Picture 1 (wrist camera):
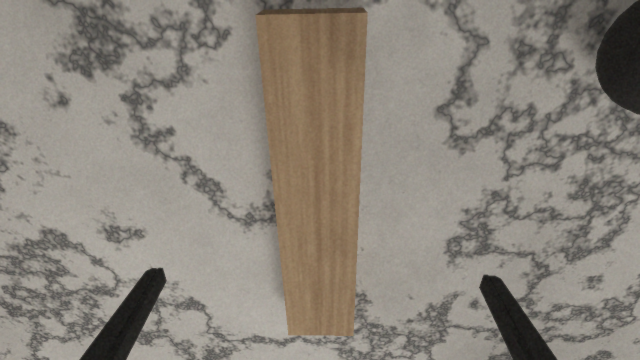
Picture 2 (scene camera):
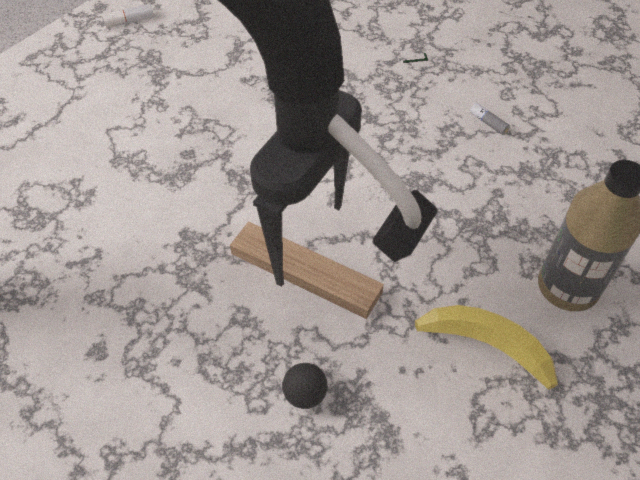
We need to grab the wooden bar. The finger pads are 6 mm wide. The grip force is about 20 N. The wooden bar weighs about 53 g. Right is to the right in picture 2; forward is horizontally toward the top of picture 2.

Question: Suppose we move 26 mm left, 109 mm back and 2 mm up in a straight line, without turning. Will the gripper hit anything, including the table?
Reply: No
